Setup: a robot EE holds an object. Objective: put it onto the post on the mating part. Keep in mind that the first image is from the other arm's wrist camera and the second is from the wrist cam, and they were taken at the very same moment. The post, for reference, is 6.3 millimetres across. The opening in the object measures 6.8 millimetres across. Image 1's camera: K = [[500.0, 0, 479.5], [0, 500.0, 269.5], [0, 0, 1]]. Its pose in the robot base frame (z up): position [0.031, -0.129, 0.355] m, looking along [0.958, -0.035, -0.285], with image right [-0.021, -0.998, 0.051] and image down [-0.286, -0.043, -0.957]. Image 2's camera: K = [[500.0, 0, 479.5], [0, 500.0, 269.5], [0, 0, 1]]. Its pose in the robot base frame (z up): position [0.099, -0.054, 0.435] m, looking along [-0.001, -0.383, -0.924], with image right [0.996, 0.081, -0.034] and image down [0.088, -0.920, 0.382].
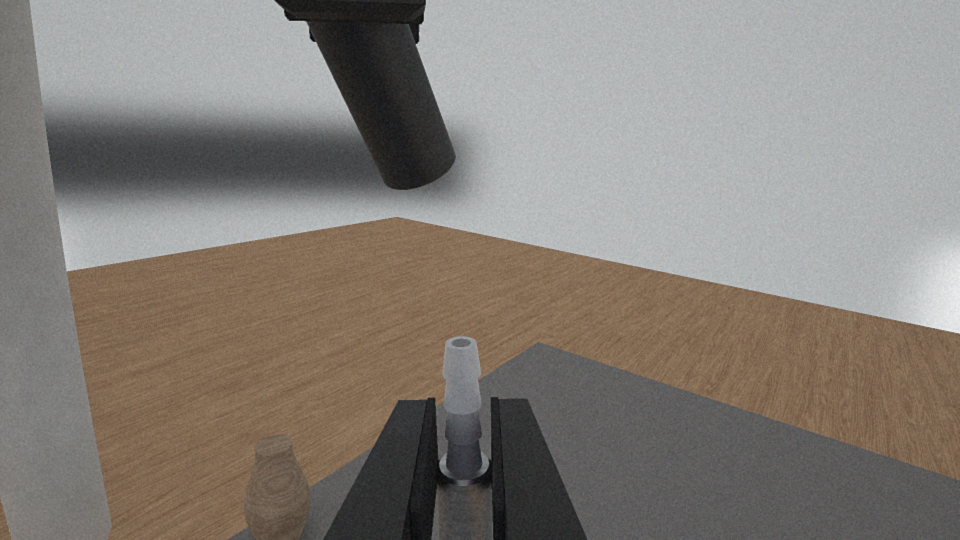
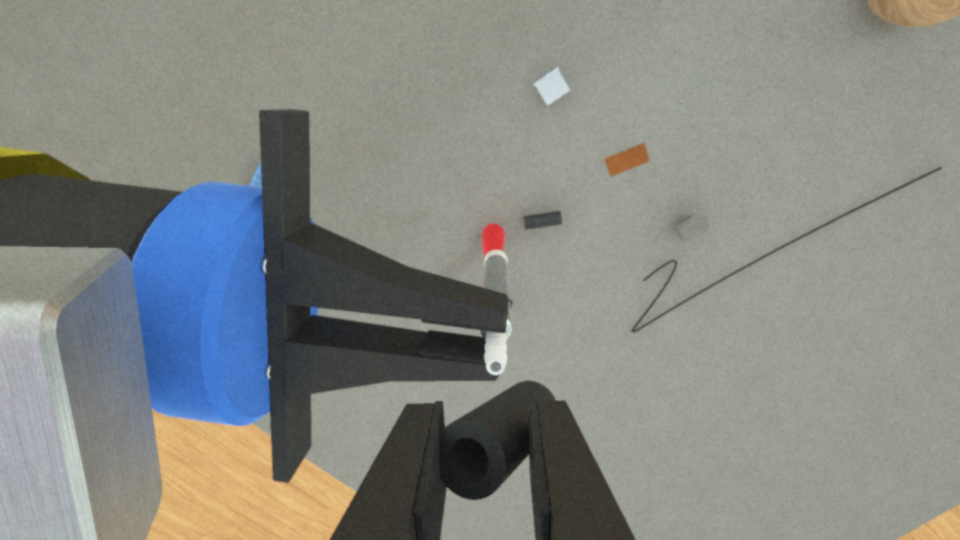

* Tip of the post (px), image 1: (461, 342)
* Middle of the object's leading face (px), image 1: (420, 168)
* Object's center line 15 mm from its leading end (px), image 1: (381, 77)
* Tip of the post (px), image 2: (495, 366)
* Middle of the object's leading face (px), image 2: (530, 408)
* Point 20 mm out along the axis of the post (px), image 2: (495, 410)
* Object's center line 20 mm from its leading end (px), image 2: (497, 435)
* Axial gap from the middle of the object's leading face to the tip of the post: 27 mm
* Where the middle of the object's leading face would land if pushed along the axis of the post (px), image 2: (524, 349)
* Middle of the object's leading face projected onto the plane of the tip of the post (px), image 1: (427, 326)
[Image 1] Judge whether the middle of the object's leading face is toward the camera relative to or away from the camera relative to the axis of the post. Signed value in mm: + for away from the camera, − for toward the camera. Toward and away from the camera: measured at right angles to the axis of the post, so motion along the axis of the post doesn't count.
7
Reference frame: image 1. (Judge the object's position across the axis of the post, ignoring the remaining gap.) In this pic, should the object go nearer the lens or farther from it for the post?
Nearer
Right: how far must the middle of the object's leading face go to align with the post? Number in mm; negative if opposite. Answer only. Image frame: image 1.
5
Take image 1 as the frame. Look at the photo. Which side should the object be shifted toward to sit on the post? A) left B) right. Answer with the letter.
B
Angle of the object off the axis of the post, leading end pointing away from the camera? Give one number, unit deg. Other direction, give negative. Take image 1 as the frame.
23
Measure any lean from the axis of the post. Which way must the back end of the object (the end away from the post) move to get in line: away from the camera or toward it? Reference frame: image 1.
Away from the camera
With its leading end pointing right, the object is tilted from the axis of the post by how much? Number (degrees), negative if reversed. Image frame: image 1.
18
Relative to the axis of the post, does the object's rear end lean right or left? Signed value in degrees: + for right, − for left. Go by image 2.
-20
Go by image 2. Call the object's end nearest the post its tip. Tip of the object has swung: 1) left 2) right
2
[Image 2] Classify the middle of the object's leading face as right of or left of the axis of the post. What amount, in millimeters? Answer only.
8 mm right
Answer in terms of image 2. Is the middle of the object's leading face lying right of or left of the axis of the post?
Right
